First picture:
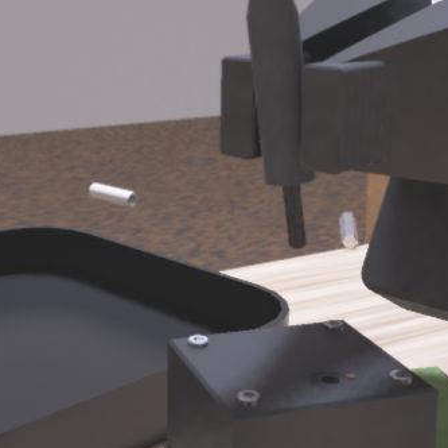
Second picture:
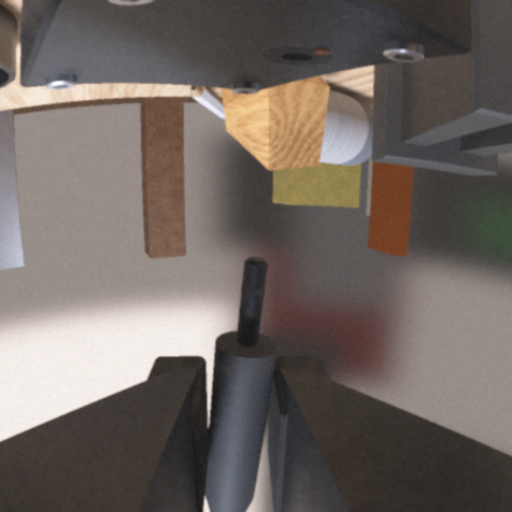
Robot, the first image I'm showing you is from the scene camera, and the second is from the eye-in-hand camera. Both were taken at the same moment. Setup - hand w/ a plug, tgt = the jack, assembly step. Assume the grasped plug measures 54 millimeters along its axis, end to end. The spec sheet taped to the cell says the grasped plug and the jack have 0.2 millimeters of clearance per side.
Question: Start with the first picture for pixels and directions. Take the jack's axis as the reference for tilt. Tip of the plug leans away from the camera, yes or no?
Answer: Yes
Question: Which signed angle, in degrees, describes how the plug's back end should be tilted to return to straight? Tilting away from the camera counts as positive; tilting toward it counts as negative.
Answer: +2°
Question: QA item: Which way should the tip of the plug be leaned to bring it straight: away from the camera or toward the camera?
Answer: The tip should be leaned 2° toward the camera.
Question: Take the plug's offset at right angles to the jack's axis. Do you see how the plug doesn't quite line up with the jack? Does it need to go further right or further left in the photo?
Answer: It needs to go further right.
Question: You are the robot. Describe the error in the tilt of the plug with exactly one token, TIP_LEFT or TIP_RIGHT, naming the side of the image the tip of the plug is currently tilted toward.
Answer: TIP_RIGHT
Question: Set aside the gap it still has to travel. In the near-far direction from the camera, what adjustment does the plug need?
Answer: Move it farther from the camera.
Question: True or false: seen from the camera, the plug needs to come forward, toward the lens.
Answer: False
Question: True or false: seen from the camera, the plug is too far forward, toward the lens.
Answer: True
